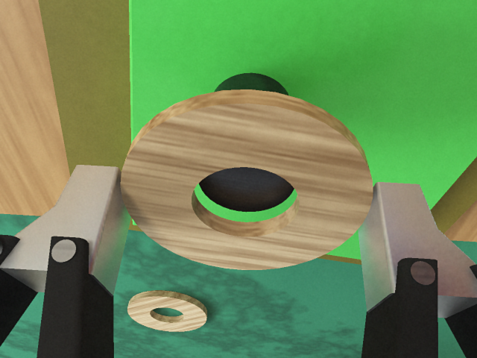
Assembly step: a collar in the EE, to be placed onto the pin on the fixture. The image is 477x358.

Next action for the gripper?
It's lined up and straight, so slide it straight on.
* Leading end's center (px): (245, 190)
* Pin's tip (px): (246, 181)
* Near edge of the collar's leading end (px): (251, 88)
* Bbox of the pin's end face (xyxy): [197, 144, 295, 211]
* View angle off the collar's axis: 48.1 degrees
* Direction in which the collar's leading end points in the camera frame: [0.05, -0.72, 0.69]
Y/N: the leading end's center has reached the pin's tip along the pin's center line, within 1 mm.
No
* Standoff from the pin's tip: 3.1 mm
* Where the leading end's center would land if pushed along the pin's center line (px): (246, 181)
